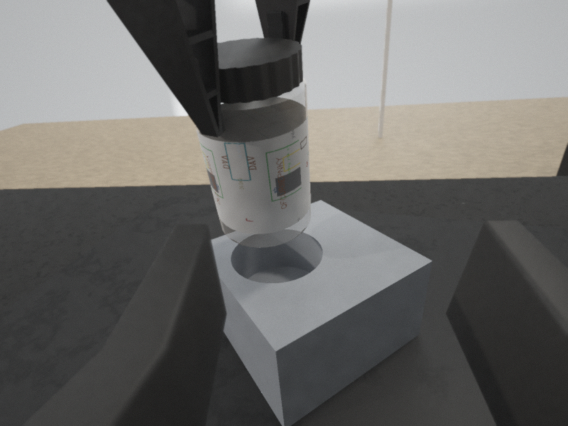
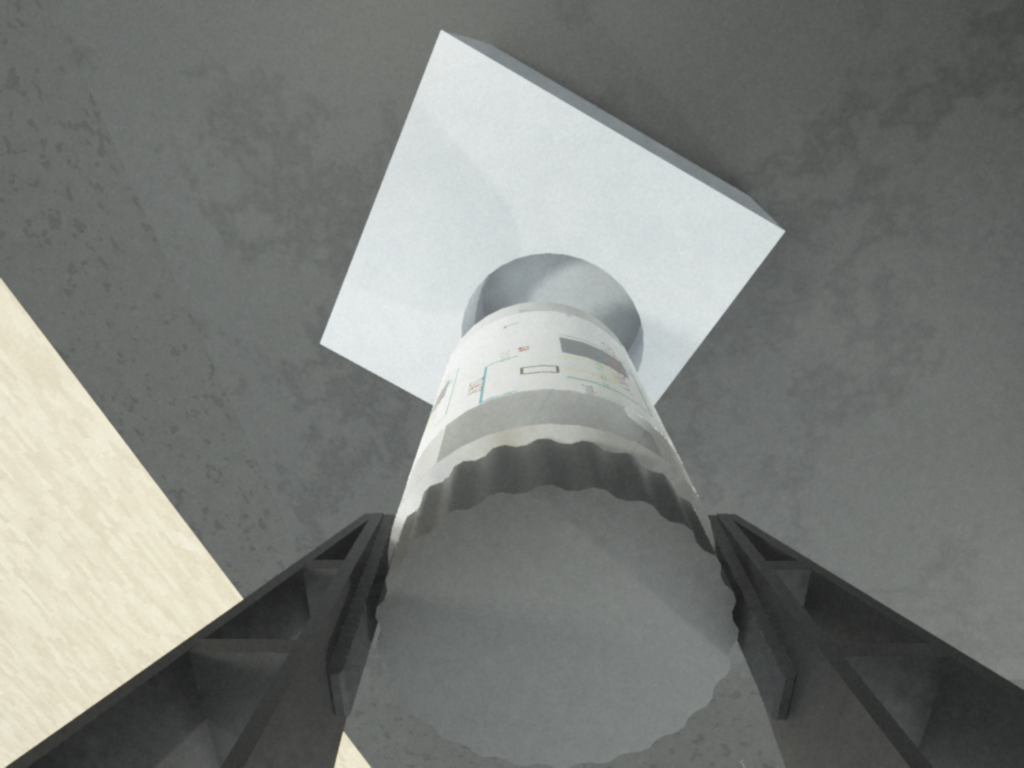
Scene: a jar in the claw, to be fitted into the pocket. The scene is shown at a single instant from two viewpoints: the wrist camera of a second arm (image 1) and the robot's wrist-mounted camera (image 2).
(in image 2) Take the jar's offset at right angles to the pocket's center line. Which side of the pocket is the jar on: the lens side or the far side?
the far side
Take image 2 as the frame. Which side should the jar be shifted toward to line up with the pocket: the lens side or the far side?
the lens side
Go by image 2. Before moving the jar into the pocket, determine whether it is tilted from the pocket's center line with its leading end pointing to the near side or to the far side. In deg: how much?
Far side, 7 degrees
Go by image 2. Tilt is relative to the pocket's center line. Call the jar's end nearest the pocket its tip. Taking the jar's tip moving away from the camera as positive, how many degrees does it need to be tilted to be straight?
-7°
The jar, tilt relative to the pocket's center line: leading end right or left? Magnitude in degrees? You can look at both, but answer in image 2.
Left, 8 degrees
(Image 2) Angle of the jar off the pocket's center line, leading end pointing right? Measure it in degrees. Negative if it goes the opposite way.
-8
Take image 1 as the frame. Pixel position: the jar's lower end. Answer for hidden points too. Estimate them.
(266, 218)
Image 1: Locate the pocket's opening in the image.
(276, 252)
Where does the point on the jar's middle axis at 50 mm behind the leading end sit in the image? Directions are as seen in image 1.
(254, 134)
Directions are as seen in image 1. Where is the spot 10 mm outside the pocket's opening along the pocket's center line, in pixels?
(275, 238)
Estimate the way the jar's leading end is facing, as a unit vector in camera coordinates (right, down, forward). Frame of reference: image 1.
[0.08, 0.78, 0.62]
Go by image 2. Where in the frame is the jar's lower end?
(538, 392)
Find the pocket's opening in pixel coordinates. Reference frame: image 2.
(550, 344)
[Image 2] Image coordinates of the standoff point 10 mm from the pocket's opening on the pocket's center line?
(545, 357)
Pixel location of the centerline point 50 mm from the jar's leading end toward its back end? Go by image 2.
(545, 495)
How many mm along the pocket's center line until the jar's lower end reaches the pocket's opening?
21.7 mm
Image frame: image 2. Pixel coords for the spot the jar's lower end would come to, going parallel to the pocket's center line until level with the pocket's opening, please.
(549, 359)
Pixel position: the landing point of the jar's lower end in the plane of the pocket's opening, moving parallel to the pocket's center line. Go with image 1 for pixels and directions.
(269, 250)
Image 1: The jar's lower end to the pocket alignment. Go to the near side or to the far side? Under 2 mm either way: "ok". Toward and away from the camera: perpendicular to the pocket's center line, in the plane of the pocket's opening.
Near side
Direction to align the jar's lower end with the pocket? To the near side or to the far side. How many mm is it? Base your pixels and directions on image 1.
Near side, 2.9 mm
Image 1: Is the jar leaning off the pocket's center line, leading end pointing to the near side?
No
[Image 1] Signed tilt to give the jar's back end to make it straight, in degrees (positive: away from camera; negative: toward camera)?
+10°
